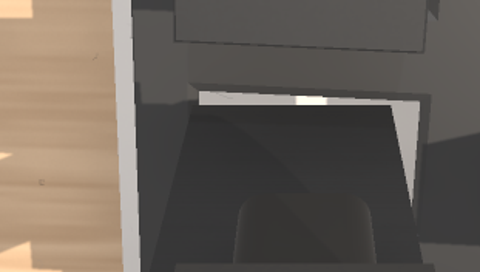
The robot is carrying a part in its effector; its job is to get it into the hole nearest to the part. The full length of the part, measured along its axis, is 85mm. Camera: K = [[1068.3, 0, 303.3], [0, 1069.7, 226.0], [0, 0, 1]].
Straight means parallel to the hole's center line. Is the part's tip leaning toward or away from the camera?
It's leaning toward the camera.
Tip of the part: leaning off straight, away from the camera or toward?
Toward
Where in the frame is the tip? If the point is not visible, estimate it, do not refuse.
(292,154)
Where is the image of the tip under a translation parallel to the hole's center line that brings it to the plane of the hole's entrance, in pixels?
(293,149)
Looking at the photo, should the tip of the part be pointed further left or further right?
It should be pointed further right.
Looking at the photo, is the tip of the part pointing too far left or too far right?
It's pointing too far left.
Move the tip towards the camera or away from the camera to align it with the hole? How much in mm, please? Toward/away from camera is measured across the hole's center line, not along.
away, 2.0 mm
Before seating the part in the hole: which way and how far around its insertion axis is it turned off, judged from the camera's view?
counterclockwise 2°
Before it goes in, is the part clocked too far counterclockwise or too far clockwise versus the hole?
counterclockwise
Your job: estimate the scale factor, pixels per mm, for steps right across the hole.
4.9
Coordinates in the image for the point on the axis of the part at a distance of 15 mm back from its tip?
(291,186)
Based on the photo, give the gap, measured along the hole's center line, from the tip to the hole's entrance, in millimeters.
2.6 mm
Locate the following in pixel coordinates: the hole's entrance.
(306,161)
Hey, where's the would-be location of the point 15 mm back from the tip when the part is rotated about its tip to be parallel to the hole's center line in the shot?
(286,182)
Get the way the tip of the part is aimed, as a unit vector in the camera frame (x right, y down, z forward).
[0.00, -0.46, 0.89]
